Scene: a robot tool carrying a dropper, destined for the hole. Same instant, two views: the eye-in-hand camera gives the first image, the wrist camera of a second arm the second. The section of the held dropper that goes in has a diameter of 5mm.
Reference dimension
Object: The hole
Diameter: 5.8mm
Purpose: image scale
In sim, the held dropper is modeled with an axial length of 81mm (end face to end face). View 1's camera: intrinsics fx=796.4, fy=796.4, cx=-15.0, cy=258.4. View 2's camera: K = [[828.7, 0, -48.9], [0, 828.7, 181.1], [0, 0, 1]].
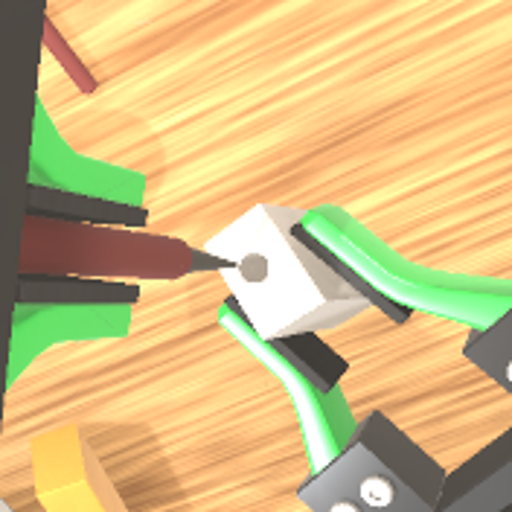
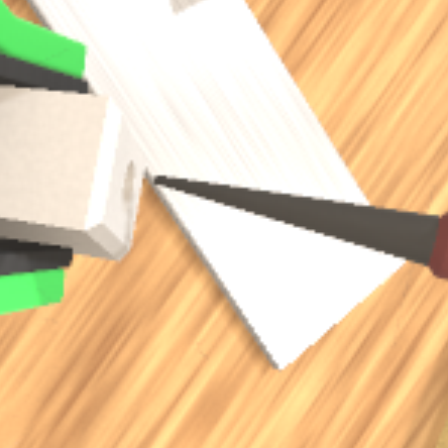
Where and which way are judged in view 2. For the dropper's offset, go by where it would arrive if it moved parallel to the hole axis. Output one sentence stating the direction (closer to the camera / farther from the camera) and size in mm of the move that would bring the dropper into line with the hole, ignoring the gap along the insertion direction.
Move it 2 mm closer to the camera.
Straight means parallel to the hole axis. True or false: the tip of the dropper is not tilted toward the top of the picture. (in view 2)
False
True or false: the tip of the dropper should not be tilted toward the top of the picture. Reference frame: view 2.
True
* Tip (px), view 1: (235, 264)
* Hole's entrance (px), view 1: (254, 268)
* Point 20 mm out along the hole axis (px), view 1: (202, 268)
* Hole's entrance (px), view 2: (128, 187)
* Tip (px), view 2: (155, 179)
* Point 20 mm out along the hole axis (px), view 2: (328, 214)
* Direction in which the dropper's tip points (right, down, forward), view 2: [-0.89, -0.22, 0.41]
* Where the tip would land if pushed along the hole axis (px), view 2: (133, 176)
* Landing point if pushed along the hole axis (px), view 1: (241, 264)
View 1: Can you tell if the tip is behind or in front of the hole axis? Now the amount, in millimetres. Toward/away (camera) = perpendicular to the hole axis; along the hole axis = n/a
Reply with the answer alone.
2 mm behind
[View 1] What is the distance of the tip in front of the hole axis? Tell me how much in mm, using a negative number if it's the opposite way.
-2
